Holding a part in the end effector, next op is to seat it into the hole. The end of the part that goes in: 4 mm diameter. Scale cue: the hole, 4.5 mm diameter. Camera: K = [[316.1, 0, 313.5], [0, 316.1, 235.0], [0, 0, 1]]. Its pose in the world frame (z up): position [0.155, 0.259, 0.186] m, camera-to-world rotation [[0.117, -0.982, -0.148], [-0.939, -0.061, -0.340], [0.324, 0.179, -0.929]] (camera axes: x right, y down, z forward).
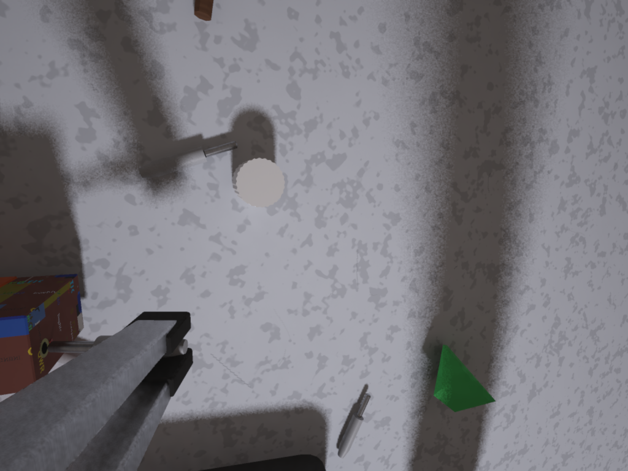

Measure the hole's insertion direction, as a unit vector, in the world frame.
[-0.10, 1.00, 0.00]
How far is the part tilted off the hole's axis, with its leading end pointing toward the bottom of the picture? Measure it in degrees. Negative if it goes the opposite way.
-7
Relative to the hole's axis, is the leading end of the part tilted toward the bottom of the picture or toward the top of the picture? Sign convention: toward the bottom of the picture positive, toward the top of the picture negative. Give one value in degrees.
-7
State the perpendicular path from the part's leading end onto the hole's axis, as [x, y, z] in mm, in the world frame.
[-0.4, 0.0, -0.3]
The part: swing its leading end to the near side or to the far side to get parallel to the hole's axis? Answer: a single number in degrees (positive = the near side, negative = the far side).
+16
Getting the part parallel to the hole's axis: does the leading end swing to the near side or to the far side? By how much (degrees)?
near side, 16°
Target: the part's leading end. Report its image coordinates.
(50, 346)
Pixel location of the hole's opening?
(44, 347)
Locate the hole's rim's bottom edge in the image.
(43, 354)
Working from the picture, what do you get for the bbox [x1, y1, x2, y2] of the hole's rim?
[41, 341, 47, 354]
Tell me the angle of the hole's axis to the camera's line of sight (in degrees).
69°
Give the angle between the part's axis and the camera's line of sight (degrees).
54°
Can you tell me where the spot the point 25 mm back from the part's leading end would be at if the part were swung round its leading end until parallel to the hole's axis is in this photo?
(125, 337)
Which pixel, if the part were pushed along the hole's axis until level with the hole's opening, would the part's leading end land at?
(44, 347)
